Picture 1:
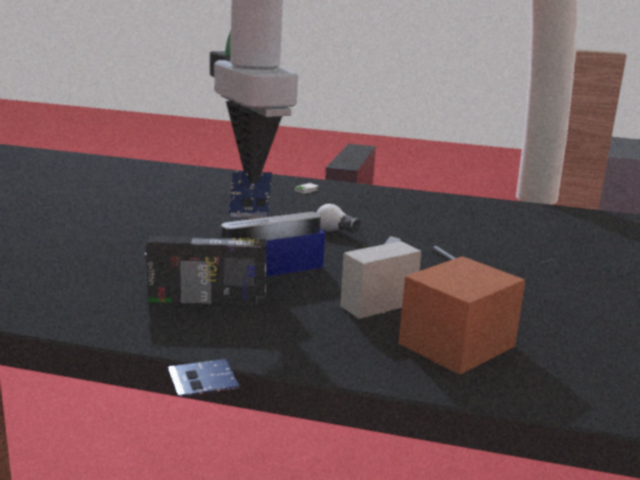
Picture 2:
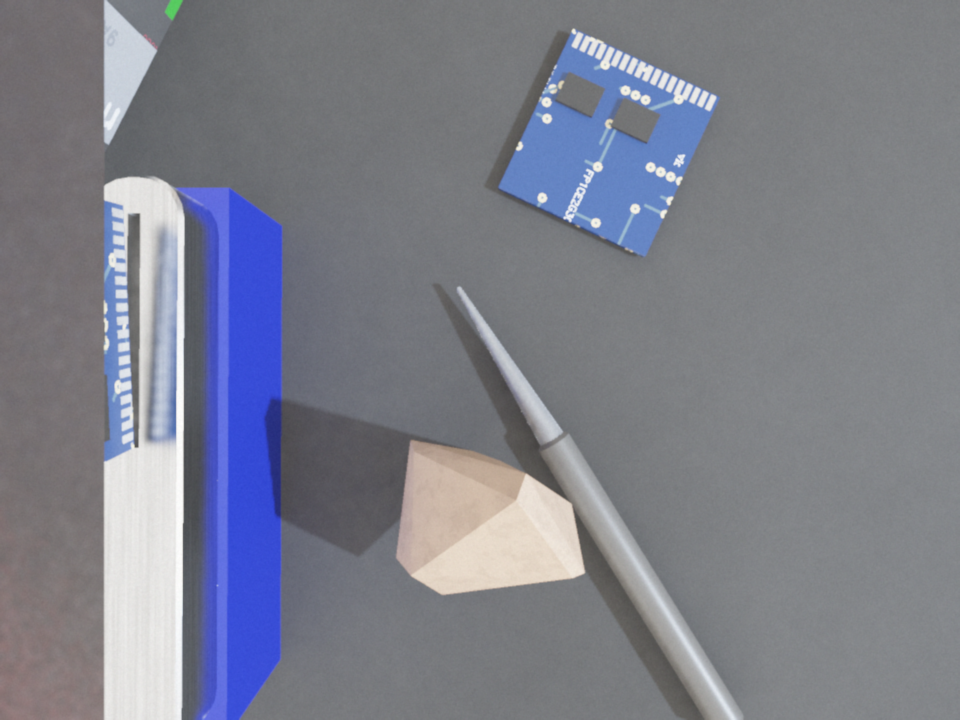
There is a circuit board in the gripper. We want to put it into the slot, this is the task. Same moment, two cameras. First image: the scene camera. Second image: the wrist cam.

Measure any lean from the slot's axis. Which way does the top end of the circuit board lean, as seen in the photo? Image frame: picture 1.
Right
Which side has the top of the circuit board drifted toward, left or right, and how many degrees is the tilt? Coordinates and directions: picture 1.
Right, 4°
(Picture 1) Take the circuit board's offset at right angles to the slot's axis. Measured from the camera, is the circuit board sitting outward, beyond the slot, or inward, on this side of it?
Outward
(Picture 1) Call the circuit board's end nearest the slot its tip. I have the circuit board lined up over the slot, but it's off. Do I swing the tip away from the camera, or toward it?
Away from the camera.
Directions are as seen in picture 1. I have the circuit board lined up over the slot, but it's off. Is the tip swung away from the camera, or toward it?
Toward the camera.
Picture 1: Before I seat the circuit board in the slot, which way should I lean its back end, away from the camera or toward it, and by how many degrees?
Toward the camera, by 5 degrees.
